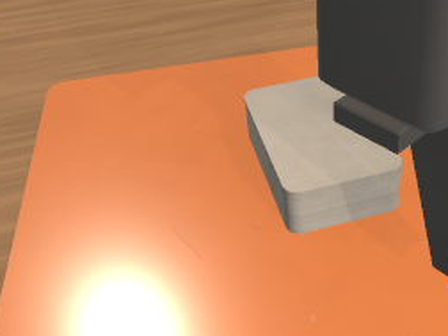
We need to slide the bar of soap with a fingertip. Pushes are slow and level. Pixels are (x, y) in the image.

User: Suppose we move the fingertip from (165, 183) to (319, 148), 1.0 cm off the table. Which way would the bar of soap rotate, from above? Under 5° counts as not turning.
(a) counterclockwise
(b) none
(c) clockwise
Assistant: b
